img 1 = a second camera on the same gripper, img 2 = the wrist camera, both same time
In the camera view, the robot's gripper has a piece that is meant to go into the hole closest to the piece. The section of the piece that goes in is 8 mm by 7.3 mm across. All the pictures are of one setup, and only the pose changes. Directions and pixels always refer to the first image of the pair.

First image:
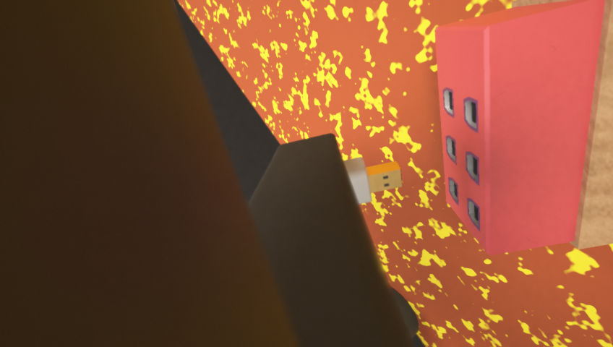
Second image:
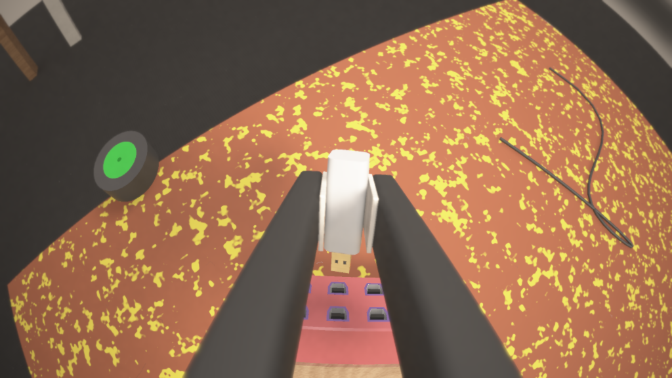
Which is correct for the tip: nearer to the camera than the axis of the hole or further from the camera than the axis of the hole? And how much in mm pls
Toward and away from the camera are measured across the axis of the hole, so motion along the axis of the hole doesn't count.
6 mm further

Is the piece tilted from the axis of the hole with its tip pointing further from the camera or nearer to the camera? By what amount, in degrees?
0°

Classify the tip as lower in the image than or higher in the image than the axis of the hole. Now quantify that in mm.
3 mm higher

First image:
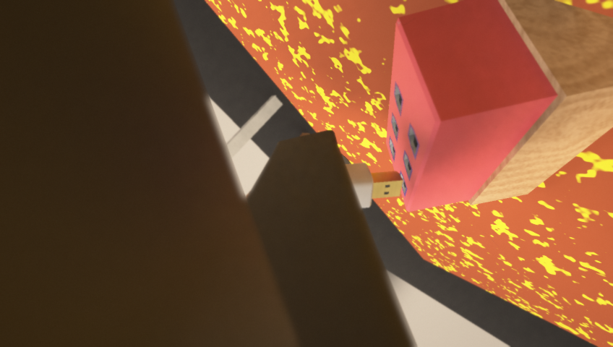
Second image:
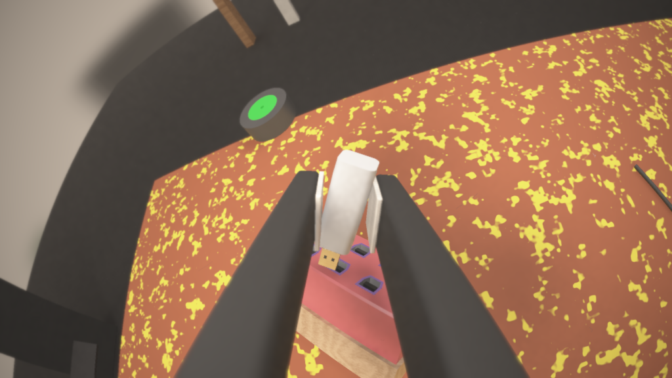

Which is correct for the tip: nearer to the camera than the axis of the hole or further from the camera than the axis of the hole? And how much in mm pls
2 mm nearer

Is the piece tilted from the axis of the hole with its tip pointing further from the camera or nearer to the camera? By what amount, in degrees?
9° further

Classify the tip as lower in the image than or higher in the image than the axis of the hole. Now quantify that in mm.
6 mm lower

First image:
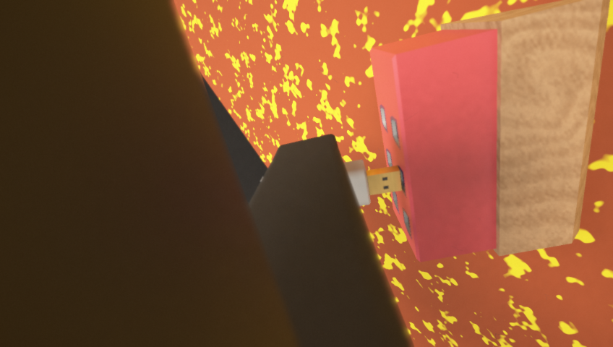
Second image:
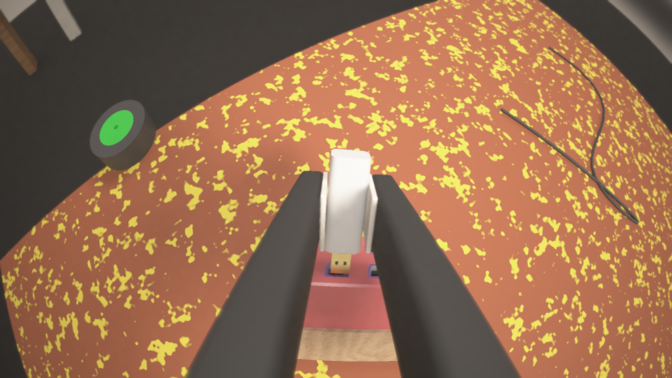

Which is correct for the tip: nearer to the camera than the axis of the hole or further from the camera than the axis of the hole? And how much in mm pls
1 mm nearer

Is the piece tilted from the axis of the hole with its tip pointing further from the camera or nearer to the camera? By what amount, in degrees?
3° nearer

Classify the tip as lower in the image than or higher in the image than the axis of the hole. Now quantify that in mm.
1 mm higher

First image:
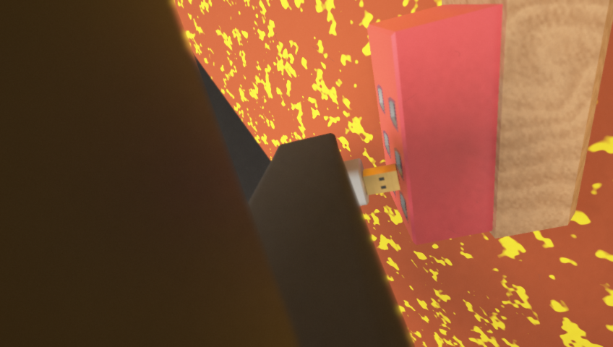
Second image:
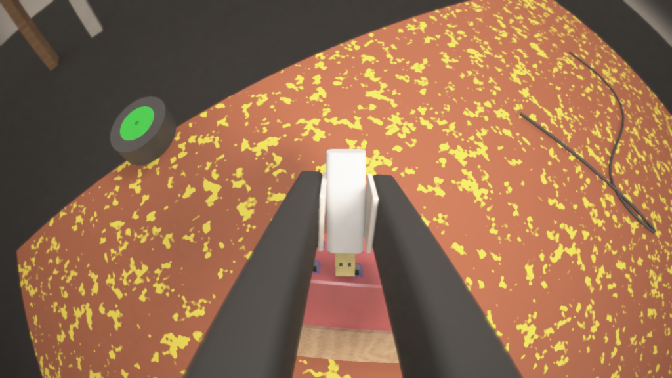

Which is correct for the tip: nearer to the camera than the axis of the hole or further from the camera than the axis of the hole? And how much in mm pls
2 mm nearer

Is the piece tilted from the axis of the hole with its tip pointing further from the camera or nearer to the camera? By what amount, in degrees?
10° nearer

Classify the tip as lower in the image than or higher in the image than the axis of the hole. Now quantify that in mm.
4 mm lower
